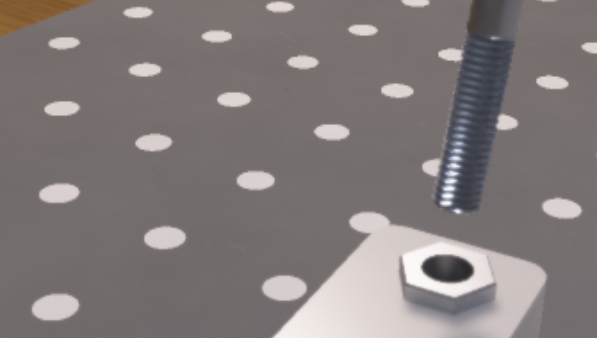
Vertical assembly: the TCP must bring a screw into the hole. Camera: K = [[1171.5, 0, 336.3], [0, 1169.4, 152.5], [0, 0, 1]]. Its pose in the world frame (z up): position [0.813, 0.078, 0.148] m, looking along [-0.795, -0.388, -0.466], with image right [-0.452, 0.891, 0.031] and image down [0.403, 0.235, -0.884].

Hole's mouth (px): (447, 268)
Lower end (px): (455, 203)
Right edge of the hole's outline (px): (474, 271)
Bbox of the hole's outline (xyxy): [420, 254, 474, 283]
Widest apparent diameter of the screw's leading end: 48 px
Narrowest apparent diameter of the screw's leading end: 20 px
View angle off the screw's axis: 64.9°
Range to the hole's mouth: 19.7 cm
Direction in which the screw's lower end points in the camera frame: [-0.14, 0.90, 0.40]
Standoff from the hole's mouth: 13 mm
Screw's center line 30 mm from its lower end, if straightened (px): (471, 30)
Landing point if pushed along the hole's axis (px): (449, 270)
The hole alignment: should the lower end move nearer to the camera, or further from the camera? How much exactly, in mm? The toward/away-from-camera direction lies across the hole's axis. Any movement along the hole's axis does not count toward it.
Further, 1 mm
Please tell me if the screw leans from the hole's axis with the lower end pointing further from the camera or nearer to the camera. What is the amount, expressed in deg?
Nearer, 4.7°
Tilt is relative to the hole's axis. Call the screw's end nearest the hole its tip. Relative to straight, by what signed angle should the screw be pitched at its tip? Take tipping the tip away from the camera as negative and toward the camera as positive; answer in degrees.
-4.7°
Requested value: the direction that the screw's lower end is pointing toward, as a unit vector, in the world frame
[0.11, -0.07, -0.99]
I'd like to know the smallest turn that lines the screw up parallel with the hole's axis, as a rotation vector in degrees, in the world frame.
[4, 6, 0]
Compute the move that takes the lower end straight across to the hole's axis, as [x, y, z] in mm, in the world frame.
[-0.4, -0.5, 0.0]
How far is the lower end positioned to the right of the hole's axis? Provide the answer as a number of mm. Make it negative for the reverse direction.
0
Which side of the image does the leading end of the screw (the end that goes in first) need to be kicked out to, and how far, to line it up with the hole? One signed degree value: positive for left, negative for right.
-6.0°
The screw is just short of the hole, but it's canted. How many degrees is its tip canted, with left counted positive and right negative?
+6.0°
